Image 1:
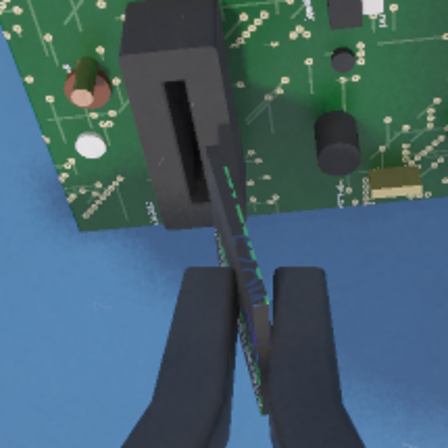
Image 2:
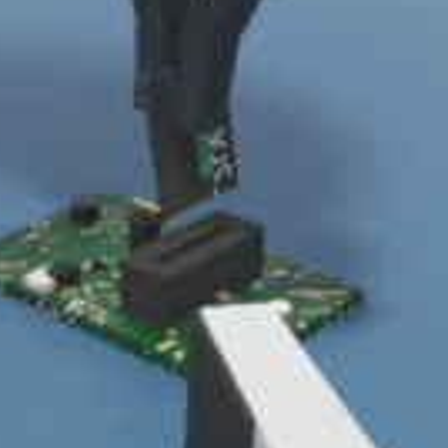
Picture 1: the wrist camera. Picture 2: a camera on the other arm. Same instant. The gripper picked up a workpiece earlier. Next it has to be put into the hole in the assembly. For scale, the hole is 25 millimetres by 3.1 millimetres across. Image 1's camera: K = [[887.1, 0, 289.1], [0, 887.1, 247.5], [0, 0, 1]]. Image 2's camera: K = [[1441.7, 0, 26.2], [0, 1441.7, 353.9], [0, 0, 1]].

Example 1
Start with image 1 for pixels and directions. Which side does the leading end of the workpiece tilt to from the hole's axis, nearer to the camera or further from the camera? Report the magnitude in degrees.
3 deg further
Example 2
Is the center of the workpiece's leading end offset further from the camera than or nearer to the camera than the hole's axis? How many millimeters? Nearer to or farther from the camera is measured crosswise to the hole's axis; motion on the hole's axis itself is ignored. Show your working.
Image 1: leading end at (218, 204), hole at (188, 147)
Image 2: leading end at (199, 202), hole at (193, 242)
Let g be the gap along the axis, d the offset away from image 1's camera, and s the offset to the right in image 1
s ≈ 4.9 mm
In image 1 it looks 8.6 mm out along the axis: 0.65 g + 0.76 d - 0.02 s = 8.6
In image 2 it looks 1.1 mm across the axis (right is positive): 0.75 d - 0.66 s = 1.1
Solving: g = 6.6 mm, d = 5.8 mm
Answer: 5.8 mm further
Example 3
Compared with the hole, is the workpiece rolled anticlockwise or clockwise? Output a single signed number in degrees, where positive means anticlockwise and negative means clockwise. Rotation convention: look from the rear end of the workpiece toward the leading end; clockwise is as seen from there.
-4
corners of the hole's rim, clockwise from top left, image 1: (162, 83), (184, 81), (210, 203), (191, 205)
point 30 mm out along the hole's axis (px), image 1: (181, 295)
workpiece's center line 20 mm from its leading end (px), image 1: (245, 297)
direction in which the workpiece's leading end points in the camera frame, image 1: [-0.25, -0.69, 0.68]
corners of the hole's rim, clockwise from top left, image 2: (151, 258), (222, 223), (233, 227), (162, 263)
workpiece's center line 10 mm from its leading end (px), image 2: (194, 160)
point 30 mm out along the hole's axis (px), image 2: (198, 118)
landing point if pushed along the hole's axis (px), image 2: (198, 228)
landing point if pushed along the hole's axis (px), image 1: (218, 175)
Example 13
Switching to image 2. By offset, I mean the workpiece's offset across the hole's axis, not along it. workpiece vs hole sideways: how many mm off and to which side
1.0 mm, right
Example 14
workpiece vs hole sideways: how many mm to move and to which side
1.0 mm, left
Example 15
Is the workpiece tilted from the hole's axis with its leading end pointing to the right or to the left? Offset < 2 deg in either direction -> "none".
right
